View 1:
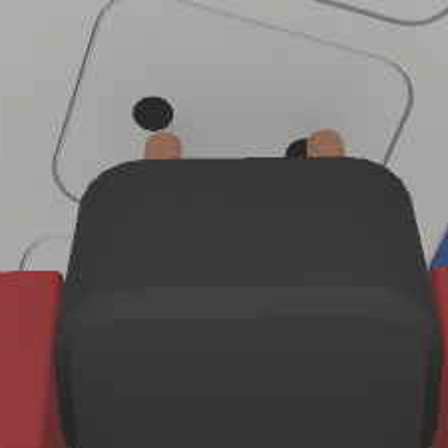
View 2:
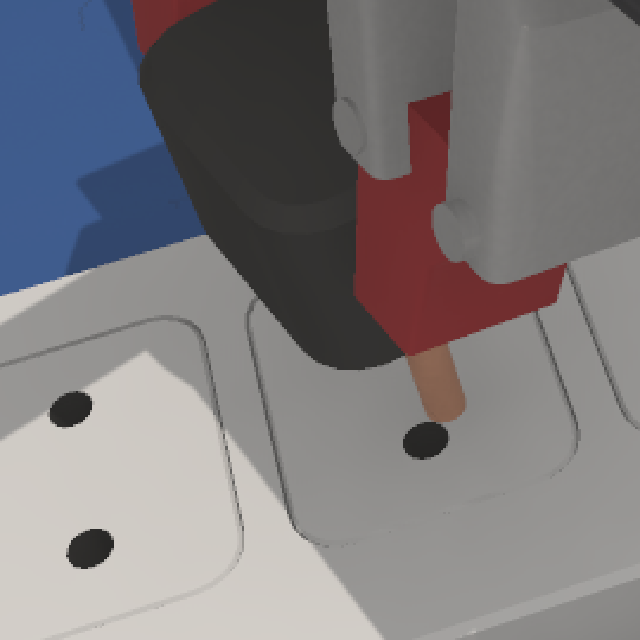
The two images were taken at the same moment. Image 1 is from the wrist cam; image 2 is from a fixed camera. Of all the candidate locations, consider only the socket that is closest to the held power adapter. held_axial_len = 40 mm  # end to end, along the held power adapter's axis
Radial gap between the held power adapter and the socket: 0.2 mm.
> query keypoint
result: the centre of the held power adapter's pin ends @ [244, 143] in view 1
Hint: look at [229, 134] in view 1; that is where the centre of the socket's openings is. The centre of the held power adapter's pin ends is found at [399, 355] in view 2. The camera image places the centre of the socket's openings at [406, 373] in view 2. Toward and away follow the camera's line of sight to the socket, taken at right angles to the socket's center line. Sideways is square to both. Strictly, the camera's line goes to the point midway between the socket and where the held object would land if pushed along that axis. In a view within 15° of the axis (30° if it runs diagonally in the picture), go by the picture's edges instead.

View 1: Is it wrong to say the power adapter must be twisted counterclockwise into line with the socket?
Yes
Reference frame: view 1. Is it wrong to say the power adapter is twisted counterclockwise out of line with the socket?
No
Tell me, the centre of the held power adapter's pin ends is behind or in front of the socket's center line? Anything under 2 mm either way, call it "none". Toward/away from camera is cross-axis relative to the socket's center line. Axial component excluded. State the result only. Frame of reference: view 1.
none
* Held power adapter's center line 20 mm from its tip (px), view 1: [246, 254]
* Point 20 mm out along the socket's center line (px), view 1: [229, 242]
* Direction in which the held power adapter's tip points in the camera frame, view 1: [0.00, -0.42, 0.91]
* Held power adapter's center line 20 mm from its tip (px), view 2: [354, 228]
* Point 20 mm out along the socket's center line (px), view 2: [360, 248]
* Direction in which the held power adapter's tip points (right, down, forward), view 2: [0.11, 0.62, 0.77]
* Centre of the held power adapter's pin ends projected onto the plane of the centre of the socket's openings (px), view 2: [402, 361]
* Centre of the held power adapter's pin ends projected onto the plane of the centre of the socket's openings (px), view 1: [244, 138]
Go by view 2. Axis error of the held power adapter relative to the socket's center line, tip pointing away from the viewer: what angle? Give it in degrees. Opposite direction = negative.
0
